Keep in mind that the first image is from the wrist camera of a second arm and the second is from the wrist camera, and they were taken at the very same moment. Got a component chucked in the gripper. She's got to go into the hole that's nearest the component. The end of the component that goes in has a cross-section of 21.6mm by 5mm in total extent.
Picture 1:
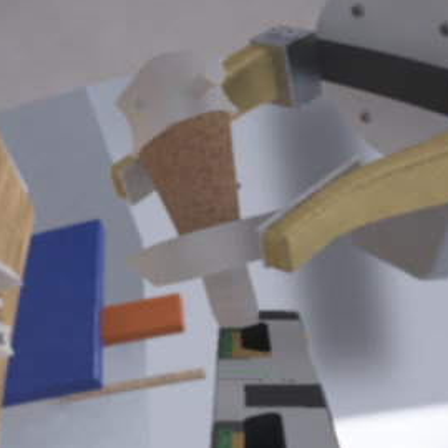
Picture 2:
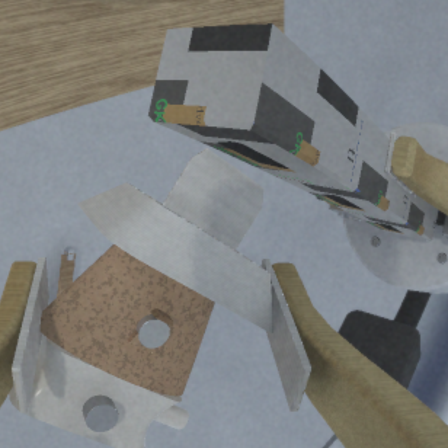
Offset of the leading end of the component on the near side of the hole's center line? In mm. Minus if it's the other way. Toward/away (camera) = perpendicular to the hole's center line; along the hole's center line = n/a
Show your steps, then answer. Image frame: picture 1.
Picture 1: tip at [236, 325], hole at [255, 336]
Picture 2: tip at [233, 167], hole at [253, 155]
Let g be the gap along the axis, d the offset away from picture 1's camera, and s the offset to the right in picture 1
s ≈ -5.0 mm
In picture 1 it looks 2.8 mm out along the axis: 0.94 g + 0.33 d + 0.01 s = 2.8
In picture 2 it looks -3.8 mm across the axis (right is positive): -0.51 d + 0.86 s = -3.8
Solving: g = 3.4 mm, d = -1.0 mm
Final answer: 1.0

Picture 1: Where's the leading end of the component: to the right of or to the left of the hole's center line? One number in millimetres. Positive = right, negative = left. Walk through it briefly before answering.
Tip at [236, 325], hole at [255, 336]
Gap along the axis ≈ 3.3 mm
Pushed straight in, it lands at [236, 337]
Its miss has a component of 18.5 px left
Scale that way ≈ 3.74 px/mm
Offset = 18.5 / 3.74 = 4.9 mm
Final answer: -4.9

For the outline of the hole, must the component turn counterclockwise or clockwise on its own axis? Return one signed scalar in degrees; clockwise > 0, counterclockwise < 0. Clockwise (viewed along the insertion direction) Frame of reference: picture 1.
27

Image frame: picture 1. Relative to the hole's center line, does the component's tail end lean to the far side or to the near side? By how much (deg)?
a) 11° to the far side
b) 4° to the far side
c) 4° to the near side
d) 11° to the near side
a

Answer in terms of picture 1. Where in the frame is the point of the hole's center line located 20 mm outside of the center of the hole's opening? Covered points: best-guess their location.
[256, 263]

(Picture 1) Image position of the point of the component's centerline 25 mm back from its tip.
[210, 235]

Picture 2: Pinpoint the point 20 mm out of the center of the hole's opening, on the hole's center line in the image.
[233, 243]

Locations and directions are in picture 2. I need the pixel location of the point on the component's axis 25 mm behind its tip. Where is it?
[175, 260]

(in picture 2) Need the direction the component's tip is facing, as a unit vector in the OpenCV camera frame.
[0.52, -0.84, -0.17]

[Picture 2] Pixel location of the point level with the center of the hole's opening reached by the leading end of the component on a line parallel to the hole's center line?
[236, 153]

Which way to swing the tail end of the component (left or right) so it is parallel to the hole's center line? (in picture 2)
Right

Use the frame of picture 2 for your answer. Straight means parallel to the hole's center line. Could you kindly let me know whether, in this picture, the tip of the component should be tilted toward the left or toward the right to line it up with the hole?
The tip should be tilted toward the left.
